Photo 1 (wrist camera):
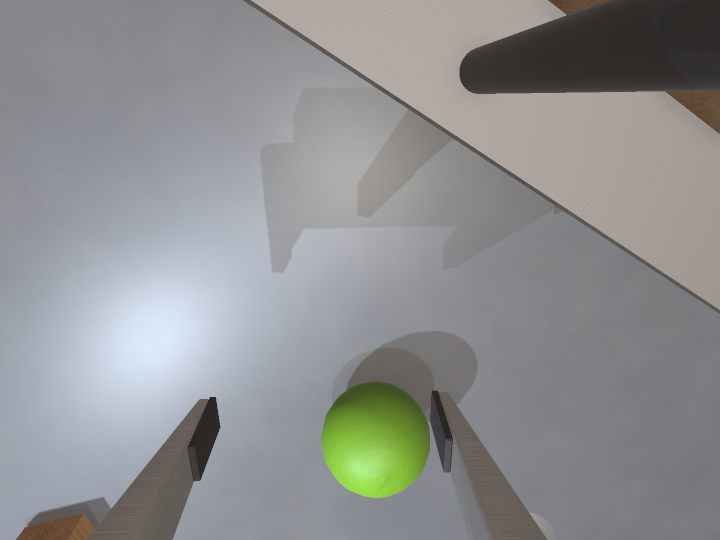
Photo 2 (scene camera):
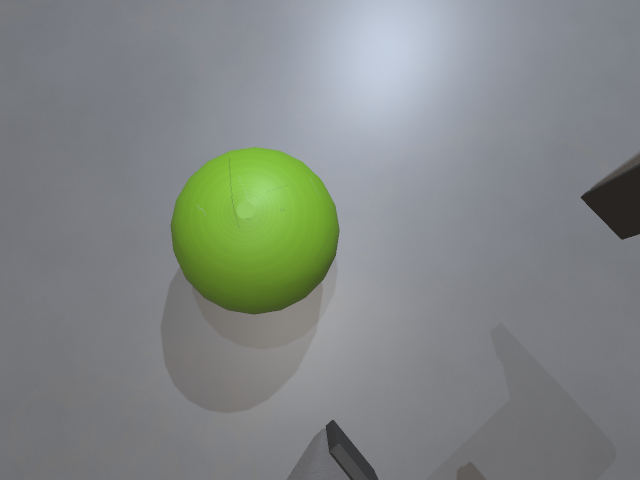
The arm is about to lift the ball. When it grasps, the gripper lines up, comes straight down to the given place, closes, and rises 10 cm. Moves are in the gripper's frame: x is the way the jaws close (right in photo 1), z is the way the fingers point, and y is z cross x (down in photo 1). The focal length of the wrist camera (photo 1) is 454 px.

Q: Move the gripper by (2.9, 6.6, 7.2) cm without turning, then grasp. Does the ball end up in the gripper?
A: Yes.
